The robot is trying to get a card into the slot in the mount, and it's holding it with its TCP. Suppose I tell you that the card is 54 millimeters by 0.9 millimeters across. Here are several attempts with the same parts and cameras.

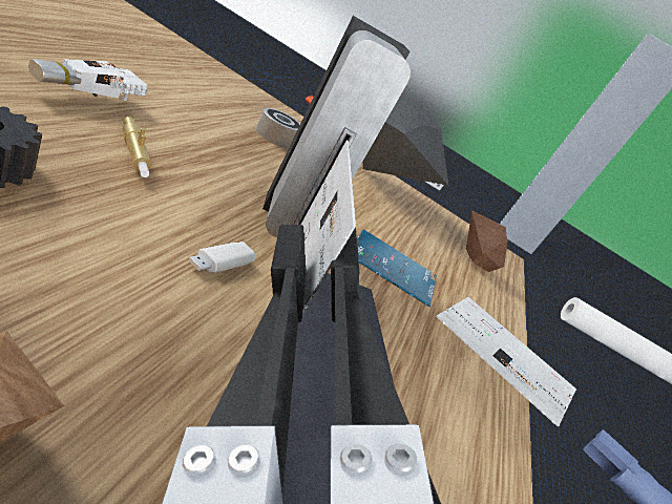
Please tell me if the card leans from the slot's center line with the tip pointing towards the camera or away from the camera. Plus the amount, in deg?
0°

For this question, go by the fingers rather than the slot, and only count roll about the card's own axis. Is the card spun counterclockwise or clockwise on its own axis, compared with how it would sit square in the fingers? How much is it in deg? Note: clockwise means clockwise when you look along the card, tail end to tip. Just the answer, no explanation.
Clockwise, 28°

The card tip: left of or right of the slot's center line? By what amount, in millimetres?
0 mm

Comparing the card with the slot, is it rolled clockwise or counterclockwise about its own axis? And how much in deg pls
0°

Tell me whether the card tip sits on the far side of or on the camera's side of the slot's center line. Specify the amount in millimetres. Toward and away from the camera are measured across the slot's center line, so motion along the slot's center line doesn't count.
0 mm

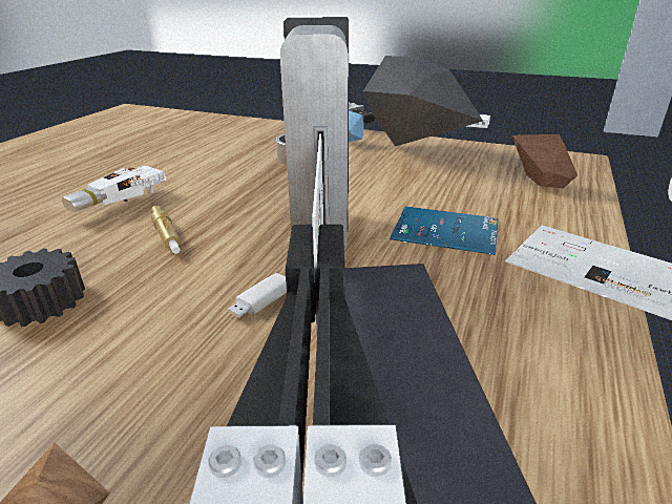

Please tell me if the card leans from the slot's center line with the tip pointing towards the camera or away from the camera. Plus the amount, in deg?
0°

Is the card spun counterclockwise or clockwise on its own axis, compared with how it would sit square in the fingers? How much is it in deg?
0°

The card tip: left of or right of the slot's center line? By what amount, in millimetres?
0 mm

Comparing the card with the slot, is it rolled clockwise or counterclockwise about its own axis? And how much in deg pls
0°

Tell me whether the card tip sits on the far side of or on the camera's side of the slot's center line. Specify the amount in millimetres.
0 mm

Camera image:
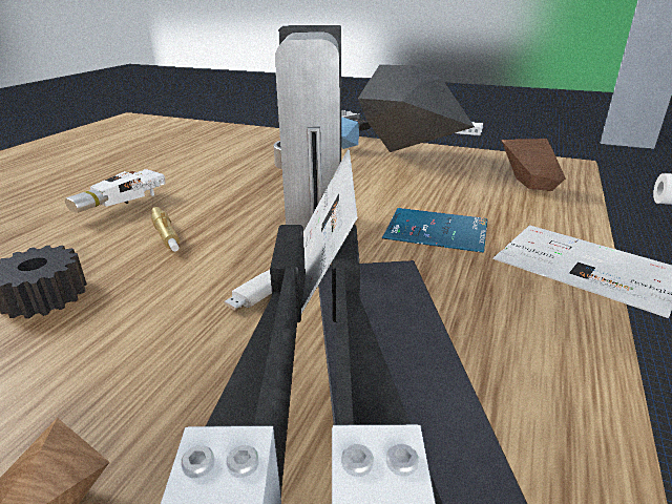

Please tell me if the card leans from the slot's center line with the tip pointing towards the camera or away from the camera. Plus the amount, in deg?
Away, 3°

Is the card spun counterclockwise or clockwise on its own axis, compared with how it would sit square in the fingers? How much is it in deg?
Clockwise, 28°

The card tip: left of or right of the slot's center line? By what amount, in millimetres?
Right, 4 mm

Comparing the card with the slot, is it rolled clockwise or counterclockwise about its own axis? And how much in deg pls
Clockwise, 28°

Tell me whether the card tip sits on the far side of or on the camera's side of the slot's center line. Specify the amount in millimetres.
Far side, 2 mm
